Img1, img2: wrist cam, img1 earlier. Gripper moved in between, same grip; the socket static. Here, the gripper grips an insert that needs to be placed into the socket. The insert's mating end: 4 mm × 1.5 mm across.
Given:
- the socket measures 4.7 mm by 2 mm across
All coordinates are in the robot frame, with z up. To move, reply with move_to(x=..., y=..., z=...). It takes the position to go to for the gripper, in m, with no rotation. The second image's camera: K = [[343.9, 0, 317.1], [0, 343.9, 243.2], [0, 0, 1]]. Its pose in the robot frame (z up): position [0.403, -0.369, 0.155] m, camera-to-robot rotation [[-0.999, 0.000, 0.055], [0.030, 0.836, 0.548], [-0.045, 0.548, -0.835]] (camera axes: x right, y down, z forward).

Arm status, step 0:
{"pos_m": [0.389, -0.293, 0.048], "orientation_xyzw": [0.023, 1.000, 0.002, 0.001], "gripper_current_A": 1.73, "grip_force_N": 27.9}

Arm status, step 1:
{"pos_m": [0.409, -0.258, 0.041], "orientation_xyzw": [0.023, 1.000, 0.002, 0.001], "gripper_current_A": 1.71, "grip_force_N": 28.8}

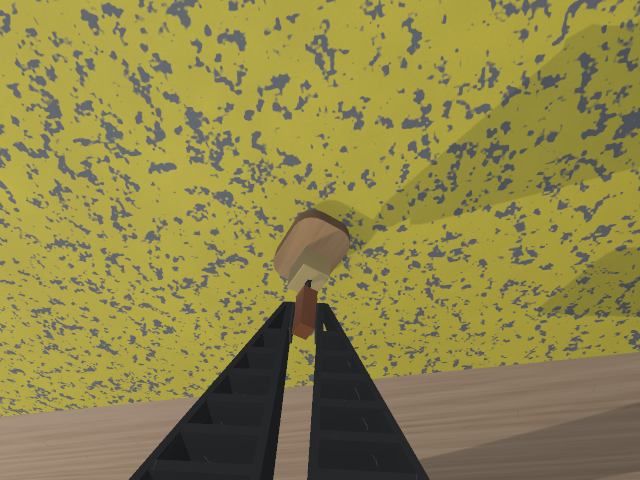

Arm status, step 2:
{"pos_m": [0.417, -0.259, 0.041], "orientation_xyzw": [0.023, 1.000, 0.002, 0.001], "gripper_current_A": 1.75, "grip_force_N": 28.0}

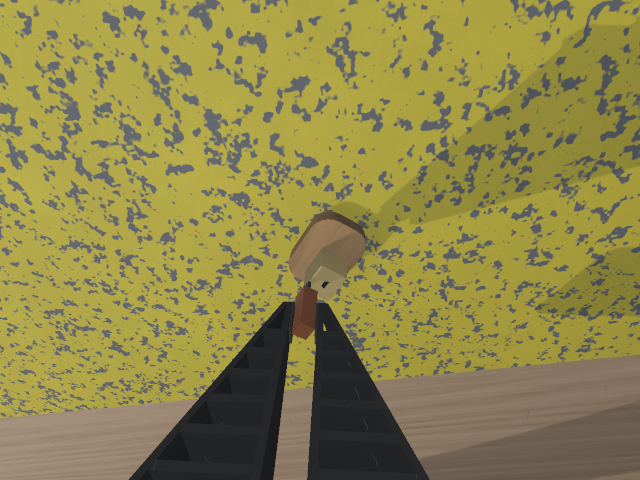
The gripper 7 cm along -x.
move_to(x=0.347, y=-0.259, z=0.041)
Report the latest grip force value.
28.0 N
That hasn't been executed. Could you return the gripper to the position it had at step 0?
move_to(x=0.389, y=-0.293, z=0.048)
